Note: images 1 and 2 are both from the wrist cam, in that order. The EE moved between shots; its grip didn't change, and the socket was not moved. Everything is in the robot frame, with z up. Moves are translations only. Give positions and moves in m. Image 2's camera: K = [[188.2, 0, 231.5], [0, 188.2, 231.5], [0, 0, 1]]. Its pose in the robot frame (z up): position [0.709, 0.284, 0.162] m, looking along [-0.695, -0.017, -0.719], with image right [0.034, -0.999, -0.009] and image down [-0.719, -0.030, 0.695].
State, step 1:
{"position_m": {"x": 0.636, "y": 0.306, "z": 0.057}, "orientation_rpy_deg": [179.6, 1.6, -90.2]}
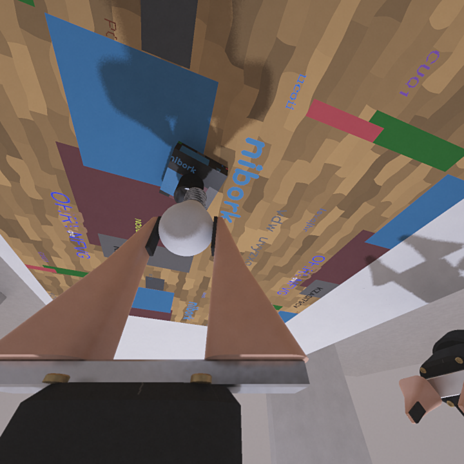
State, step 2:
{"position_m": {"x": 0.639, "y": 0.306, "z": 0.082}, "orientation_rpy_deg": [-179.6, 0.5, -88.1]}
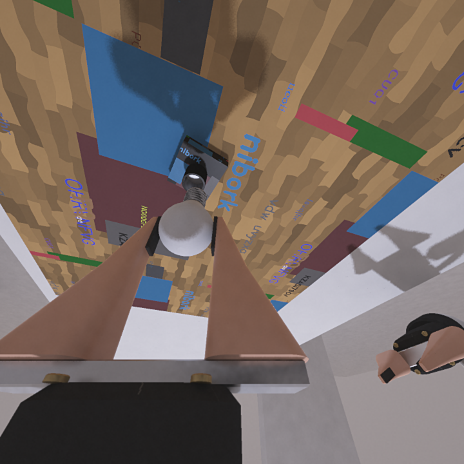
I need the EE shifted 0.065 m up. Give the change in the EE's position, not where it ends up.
{"x": 0.000, "y": 0.000, "z": 0.065}

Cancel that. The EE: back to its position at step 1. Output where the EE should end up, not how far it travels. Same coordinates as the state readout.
{"x": 0.636, "y": 0.306, "z": 0.057}

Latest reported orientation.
[-179.6, 0.5, -88.1]
